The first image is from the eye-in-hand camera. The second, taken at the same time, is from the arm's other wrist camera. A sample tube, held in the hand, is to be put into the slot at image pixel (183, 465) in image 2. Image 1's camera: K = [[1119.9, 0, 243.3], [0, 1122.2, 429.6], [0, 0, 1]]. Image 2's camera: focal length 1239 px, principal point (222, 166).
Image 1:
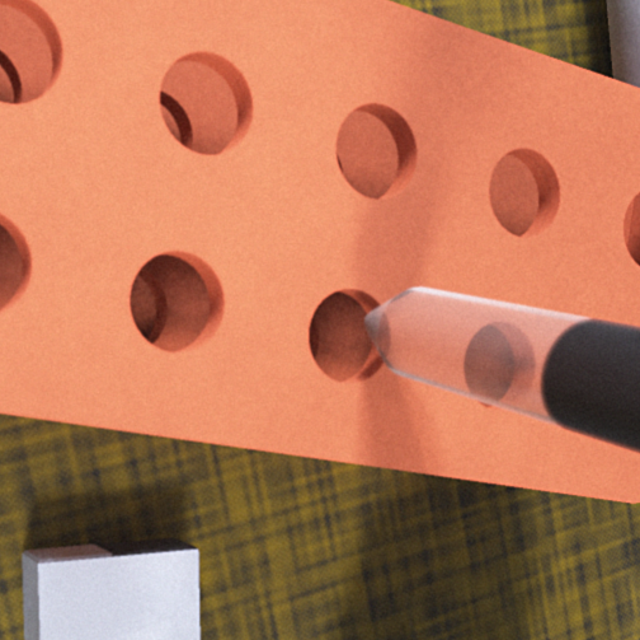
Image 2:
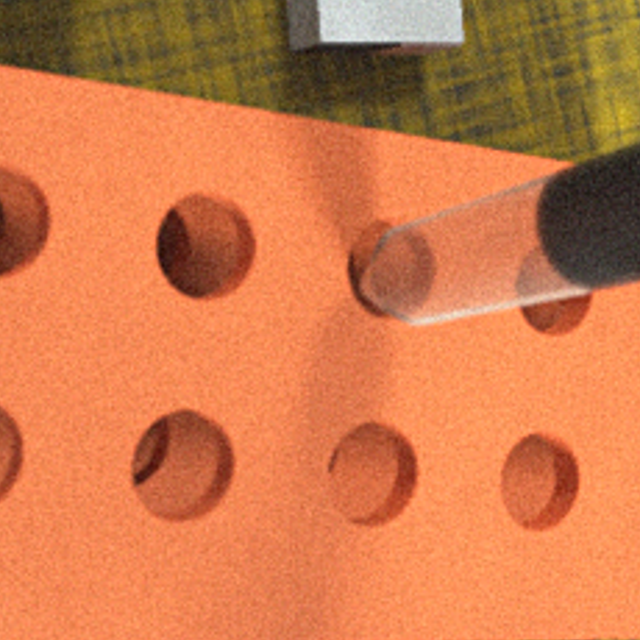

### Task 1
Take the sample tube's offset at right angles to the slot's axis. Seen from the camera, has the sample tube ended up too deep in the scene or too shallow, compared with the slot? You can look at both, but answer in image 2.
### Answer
Too deep
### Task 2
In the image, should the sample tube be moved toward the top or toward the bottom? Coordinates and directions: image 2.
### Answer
Bottom
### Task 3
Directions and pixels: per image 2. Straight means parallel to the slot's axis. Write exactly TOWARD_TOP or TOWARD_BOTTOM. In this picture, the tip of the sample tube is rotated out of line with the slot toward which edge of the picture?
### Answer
TOWARD_BOTTOM
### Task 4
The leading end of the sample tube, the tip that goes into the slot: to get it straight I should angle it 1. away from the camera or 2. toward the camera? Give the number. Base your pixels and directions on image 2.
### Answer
2
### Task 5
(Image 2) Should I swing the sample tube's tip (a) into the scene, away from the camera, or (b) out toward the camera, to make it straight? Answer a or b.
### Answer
b
